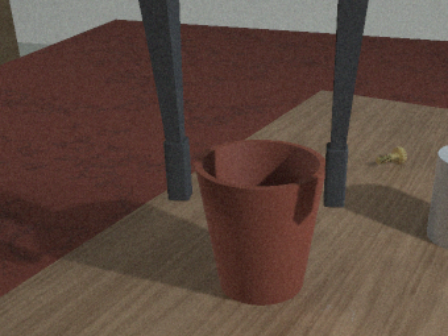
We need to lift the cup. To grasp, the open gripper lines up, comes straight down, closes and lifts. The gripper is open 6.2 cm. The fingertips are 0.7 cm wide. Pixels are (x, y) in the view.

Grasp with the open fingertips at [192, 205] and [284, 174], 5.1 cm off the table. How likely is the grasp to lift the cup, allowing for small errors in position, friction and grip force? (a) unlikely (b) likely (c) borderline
c
